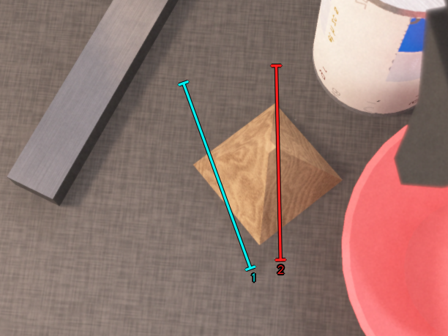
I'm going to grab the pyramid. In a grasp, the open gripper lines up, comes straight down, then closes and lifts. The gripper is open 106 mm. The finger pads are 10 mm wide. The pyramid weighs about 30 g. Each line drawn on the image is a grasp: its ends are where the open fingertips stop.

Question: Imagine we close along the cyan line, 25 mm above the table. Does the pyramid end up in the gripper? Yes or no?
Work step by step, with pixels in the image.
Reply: Open fingertips: [183, 83] and [250, 268]
Way in: clear.
Between the pads: nothing. They close 8 mm to the side of it.
Answer: No
